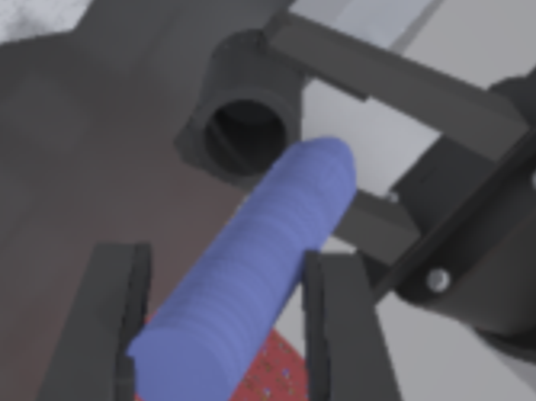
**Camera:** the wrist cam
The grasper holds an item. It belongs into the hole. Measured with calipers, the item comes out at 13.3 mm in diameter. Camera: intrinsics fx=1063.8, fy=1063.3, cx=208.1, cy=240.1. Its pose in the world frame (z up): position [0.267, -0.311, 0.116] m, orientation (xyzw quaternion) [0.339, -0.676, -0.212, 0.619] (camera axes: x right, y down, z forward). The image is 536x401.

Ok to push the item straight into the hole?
Not yet. Swing the item's rear end 16.4 degrees right, pivoting on its tip. Move the item 15 mm left and 3 mm away from the camera. Then slide it straight in.
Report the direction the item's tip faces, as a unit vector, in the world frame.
[-0.70, -0.69, -0.18]
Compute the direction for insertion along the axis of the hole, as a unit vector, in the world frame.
[-0.74, -0.52, -0.41]
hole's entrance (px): (245, 138)
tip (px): (330, 158)
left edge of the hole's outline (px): (203, 135)
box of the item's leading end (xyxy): [307, 136, 353, 180]
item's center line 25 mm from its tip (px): (283, 224)
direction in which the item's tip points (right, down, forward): [0.37, -0.46, 0.81]
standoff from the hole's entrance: 13 mm
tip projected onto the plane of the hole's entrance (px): (330, 126)
